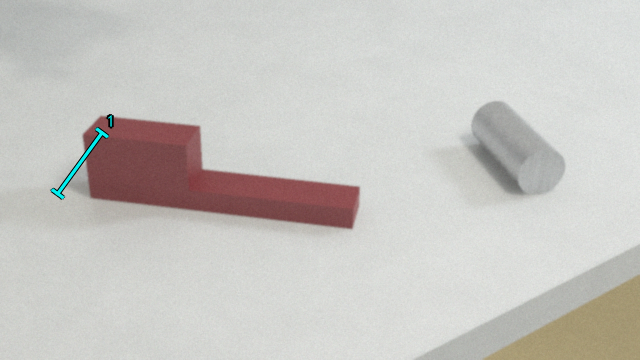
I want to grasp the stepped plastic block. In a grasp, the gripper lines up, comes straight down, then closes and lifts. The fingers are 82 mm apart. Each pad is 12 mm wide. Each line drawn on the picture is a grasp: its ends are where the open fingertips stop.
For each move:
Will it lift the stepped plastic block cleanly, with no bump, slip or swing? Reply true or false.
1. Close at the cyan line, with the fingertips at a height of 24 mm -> false
